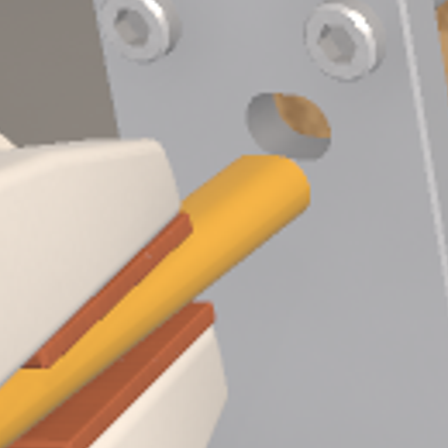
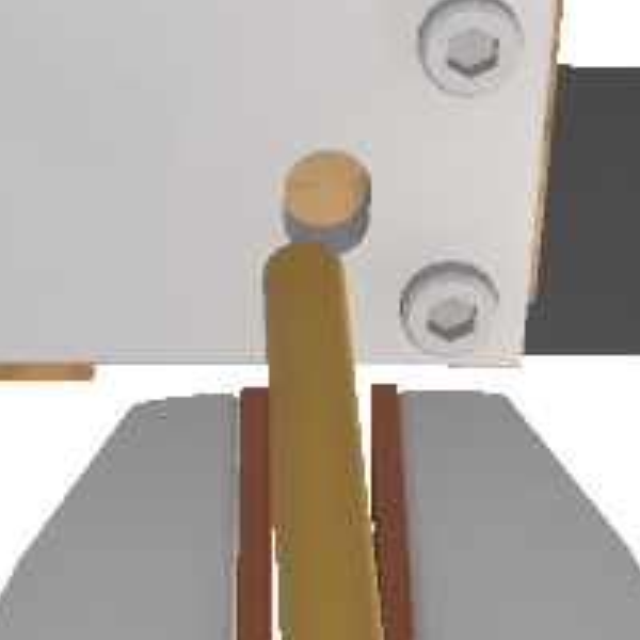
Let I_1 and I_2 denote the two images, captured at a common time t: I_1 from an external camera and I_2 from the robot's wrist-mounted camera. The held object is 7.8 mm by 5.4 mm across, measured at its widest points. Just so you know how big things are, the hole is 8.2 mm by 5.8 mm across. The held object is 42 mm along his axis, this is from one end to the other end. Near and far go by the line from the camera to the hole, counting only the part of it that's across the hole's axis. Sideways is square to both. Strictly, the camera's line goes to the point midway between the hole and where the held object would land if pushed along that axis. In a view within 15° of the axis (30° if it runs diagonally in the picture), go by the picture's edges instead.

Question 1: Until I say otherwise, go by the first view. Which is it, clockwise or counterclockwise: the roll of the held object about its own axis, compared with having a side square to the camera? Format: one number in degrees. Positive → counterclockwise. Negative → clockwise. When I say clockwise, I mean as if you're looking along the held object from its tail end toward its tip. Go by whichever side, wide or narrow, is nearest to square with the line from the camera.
-31.4

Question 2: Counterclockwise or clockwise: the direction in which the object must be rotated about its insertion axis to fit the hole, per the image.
clockwise

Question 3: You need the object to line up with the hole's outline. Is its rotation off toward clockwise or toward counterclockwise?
It's off toward counterclockwise.

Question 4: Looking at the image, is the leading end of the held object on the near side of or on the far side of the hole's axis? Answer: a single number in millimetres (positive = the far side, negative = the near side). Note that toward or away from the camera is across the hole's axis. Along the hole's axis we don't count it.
-1.2

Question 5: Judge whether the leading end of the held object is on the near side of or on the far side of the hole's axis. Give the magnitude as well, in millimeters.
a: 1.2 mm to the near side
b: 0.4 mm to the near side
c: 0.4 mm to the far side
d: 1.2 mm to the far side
a
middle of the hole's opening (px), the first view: (288, 126)
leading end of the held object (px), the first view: (270, 185)
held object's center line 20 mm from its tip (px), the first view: (127, 295)
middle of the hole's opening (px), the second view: (327, 204)
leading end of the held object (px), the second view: (304, 292)
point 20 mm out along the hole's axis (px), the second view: (342, 364)
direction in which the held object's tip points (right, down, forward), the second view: [-0.04, -0.51, 0.86]
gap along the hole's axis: 7.3 mm
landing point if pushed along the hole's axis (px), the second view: (300, 237)
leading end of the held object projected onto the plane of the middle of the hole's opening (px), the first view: (318, 148)
